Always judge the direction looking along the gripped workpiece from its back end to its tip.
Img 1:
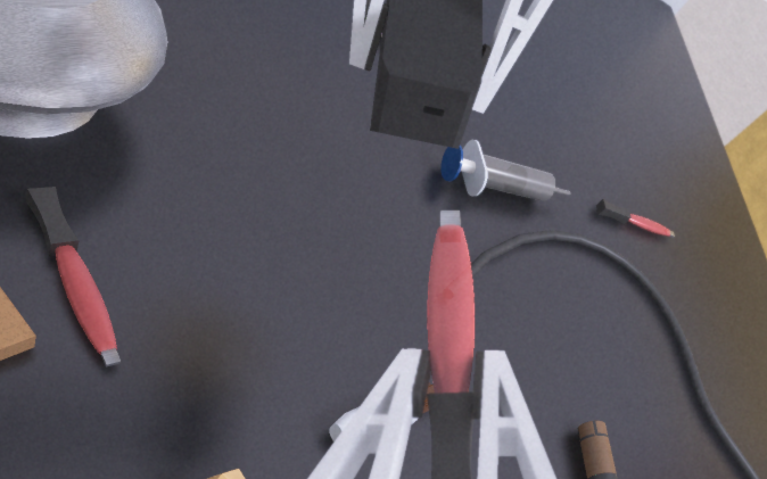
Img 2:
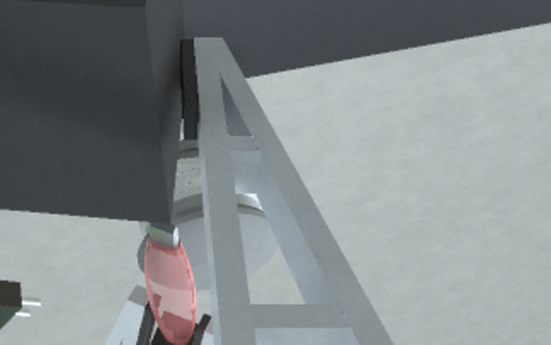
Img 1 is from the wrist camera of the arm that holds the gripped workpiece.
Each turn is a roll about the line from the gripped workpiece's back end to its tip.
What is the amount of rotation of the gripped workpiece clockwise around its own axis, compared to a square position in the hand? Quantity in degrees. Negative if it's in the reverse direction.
-0.2
